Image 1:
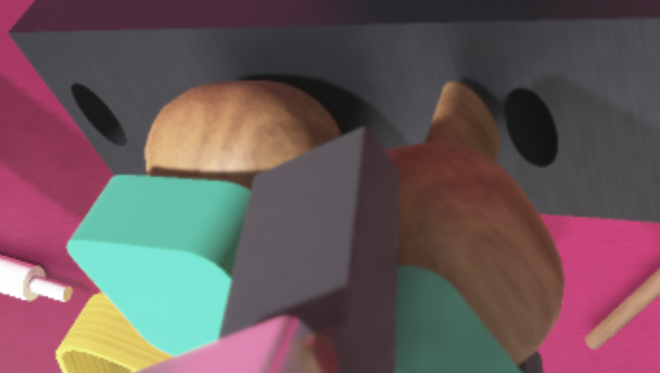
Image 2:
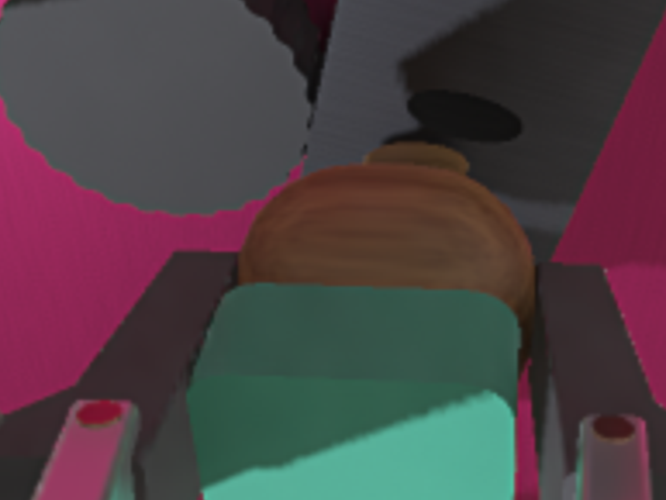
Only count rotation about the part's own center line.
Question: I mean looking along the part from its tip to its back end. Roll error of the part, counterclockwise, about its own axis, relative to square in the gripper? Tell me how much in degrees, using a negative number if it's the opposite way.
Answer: -3

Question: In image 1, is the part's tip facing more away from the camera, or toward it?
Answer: away

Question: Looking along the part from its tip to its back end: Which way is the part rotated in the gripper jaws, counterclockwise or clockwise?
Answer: clockwise

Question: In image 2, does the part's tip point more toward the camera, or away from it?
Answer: away
